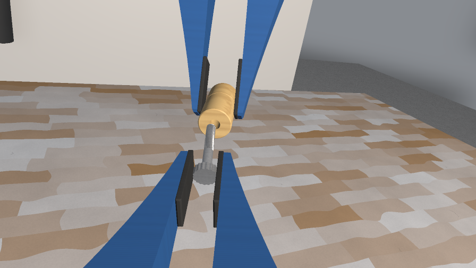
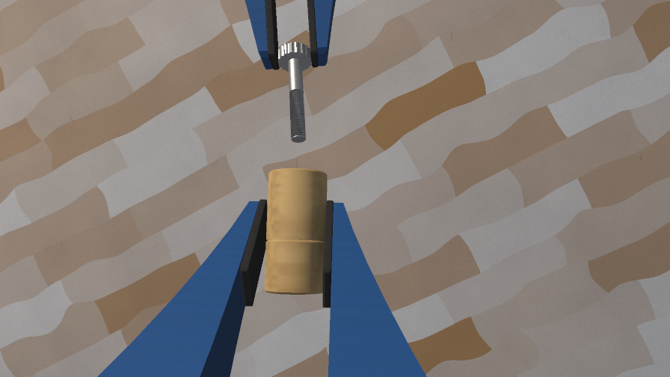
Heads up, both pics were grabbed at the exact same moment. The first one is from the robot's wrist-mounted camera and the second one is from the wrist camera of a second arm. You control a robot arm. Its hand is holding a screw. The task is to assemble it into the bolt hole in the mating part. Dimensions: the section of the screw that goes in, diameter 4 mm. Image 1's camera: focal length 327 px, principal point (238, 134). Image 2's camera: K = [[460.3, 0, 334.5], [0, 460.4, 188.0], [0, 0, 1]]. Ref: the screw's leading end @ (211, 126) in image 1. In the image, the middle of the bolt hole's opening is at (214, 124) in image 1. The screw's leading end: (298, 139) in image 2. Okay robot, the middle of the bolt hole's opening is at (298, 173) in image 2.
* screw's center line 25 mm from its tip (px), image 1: (206, 171)
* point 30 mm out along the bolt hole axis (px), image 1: (202, 163)
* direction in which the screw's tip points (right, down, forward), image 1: [0.02, -0.69, 0.72]
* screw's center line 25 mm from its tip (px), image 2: (294, 60)
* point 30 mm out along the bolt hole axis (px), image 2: (301, 66)
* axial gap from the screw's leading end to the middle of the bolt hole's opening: 8.4 mm
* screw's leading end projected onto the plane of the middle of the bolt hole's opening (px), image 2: (297, 171)
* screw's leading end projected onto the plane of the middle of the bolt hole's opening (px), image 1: (214, 117)

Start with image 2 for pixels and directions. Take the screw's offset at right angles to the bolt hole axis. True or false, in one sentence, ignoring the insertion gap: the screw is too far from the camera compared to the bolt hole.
False, it is not too far from the camera.

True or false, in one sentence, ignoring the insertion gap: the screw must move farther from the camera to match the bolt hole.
True, it must move farther from the camera.

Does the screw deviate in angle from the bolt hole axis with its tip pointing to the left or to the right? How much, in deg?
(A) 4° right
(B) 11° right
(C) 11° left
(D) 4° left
A

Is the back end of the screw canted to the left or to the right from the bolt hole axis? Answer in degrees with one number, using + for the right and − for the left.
-4

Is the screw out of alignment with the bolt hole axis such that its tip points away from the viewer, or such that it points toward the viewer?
toward

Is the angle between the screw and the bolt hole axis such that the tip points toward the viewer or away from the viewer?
toward

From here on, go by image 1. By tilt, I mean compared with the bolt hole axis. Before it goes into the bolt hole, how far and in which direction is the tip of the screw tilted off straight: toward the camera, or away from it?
11° toward the camera

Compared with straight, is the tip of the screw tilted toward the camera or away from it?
The tip is tilted 11° toward the camera.

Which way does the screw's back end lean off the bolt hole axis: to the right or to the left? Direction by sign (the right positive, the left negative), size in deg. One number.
8

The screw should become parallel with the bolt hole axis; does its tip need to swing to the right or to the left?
right
